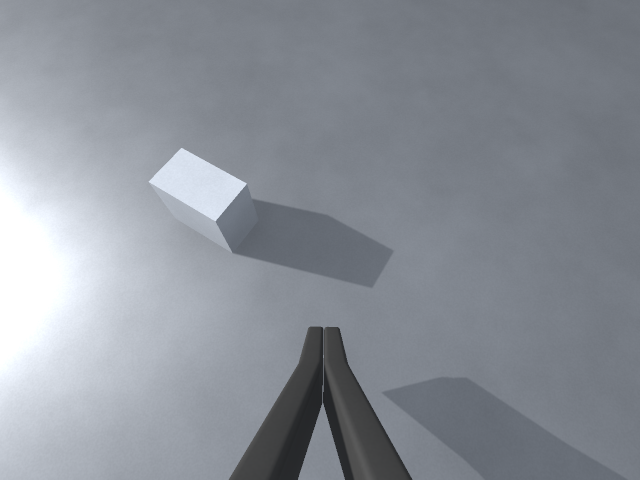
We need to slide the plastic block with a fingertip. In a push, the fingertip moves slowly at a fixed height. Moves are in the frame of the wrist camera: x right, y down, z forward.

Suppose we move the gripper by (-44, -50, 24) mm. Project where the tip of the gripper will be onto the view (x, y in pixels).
(218, 214)

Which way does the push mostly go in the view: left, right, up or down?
up

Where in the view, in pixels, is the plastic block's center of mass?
(208, 202)

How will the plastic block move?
It slides along with almost no turn.
